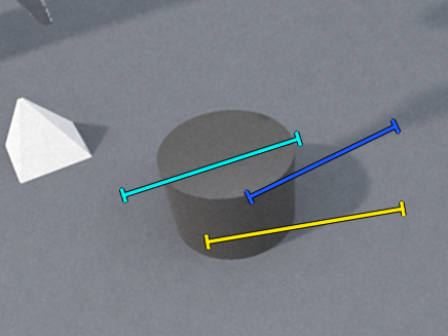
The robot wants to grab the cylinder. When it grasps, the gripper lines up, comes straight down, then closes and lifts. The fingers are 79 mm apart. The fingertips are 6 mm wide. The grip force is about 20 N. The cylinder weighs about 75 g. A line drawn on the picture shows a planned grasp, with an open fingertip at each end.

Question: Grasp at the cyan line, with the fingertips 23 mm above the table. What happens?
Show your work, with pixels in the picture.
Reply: Open fingertips: (123, 195) and (298, 138)
Way in: clear.
The fingers overlap it by 13 mm from their tips.
Width at the pads: 52 mm
Once gripped, the pads press on it about 10° from head-on.
Weight: about 75 g
Center of mass: (231, 183), 9 mm horizontally from the middle of where it's gripped
The pads can hold that.
Answer: It's held firmly, and lifts cleanly.
